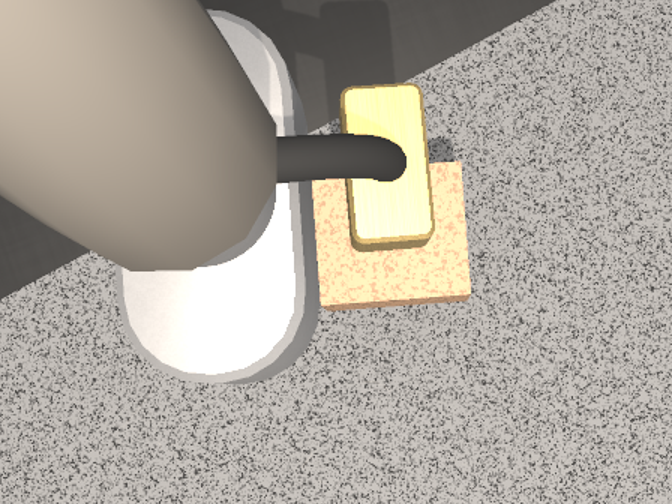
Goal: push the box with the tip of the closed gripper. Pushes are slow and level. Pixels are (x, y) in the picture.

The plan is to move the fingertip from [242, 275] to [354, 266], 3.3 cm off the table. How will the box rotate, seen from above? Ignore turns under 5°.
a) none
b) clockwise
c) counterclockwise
c
